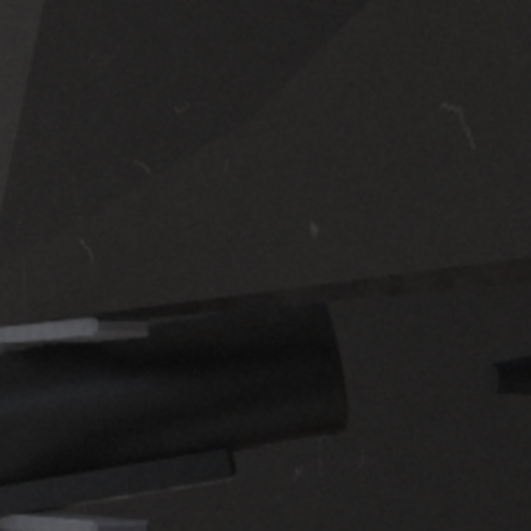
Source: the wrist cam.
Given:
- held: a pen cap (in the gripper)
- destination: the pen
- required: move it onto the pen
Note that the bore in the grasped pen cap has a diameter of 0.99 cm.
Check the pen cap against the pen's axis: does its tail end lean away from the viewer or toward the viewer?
Away
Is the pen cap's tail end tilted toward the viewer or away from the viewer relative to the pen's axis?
Away
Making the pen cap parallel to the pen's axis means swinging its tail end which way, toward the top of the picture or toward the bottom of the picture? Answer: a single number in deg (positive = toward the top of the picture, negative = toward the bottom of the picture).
+6
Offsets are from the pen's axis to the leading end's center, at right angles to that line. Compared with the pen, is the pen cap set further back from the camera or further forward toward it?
Further back
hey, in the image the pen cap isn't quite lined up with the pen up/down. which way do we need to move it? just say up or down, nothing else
down
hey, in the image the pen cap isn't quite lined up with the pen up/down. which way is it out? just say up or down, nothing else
up
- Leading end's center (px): (333, 363)
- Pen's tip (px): (491, 378)
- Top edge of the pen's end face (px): (489, 363)
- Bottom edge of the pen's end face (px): (492, 394)
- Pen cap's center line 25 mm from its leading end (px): (37, 415)
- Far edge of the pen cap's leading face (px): (325, 362)
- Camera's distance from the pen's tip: 17.1 cm
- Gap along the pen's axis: 10 mm
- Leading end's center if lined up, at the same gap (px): (368, 388)
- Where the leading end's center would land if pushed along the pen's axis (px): (451, 353)
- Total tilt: 18°
